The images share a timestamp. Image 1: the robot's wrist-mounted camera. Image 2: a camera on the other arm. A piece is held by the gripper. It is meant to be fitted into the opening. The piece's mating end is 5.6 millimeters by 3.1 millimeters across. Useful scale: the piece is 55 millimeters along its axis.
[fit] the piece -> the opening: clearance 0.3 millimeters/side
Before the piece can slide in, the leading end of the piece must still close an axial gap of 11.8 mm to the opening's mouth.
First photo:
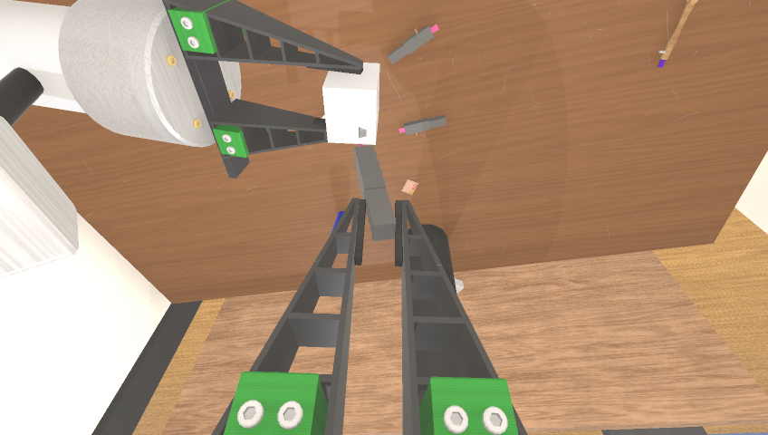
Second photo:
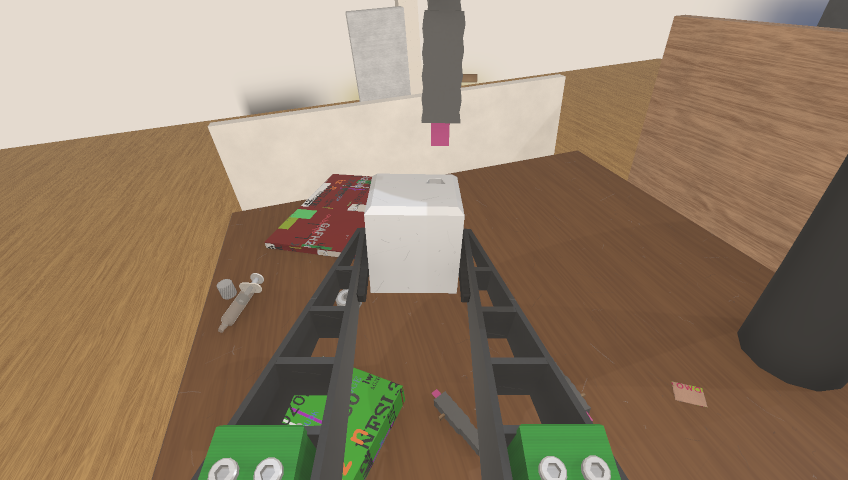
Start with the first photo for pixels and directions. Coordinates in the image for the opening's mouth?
(362, 133)

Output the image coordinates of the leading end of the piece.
(361, 148)

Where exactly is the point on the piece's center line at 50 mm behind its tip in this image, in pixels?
(382, 223)

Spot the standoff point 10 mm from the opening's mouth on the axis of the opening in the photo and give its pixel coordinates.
(360, 144)

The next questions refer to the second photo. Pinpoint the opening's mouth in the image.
(435, 180)

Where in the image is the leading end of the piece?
(439, 145)

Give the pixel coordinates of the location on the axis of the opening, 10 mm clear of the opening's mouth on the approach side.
(436, 151)

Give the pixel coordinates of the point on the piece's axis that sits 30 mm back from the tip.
(442, 35)

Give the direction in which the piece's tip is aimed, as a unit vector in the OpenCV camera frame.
[-0.01, 0.92, 0.38]

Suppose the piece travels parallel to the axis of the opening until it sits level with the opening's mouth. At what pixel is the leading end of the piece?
(437, 179)

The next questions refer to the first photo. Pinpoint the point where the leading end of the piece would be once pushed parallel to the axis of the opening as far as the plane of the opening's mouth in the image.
(363, 134)

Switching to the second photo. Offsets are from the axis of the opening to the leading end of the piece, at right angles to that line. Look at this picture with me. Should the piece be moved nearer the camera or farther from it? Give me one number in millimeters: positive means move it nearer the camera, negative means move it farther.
+0.8 mm

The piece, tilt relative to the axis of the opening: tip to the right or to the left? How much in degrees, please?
Right, 1 degree

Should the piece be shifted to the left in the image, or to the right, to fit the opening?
It should be shifted to the left.

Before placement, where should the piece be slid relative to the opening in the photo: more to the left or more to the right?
It should be slid more to the left.

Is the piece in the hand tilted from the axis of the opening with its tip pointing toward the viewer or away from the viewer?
Toward

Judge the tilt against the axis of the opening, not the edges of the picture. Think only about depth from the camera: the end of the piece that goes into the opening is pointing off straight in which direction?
Toward the camera
